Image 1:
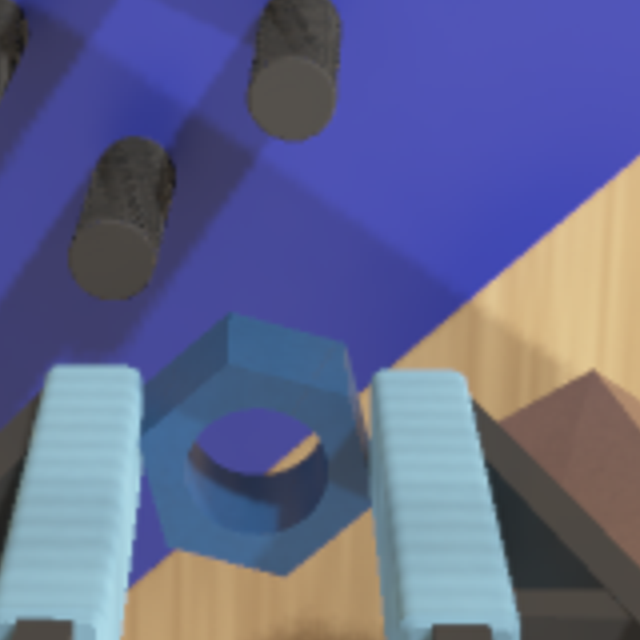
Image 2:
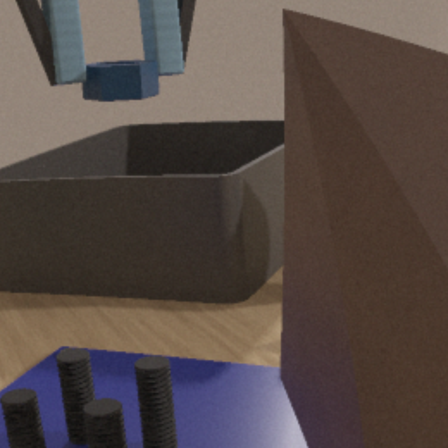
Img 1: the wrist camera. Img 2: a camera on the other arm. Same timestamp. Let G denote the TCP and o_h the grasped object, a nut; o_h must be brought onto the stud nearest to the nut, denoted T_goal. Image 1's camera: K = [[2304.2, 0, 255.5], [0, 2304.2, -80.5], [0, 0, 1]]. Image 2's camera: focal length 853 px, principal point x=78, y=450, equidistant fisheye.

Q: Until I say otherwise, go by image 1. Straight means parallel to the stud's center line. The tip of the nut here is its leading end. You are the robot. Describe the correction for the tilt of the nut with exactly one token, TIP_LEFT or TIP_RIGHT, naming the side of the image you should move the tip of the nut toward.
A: TIP_RIGHT

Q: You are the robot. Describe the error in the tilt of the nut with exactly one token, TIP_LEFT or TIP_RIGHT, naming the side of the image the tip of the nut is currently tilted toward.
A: TIP_LEFT

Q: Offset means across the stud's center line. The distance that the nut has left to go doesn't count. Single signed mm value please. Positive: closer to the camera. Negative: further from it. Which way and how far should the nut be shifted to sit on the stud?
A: 0.7

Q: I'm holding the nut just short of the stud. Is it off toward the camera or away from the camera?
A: It's off away from the camera.
